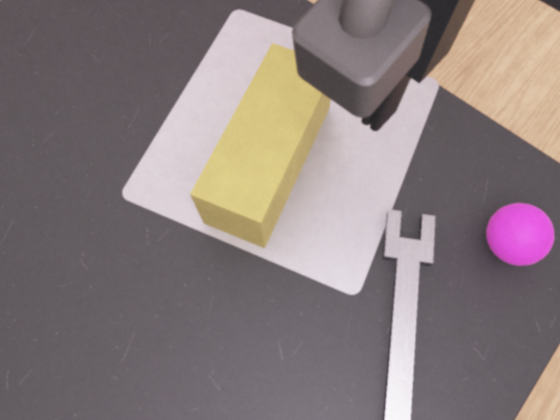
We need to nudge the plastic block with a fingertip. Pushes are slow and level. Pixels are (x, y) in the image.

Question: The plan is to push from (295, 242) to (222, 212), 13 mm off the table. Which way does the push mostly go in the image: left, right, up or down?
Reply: left

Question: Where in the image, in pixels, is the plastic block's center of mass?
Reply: (268, 145)

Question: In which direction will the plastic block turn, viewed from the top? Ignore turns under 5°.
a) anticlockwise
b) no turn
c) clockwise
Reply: c
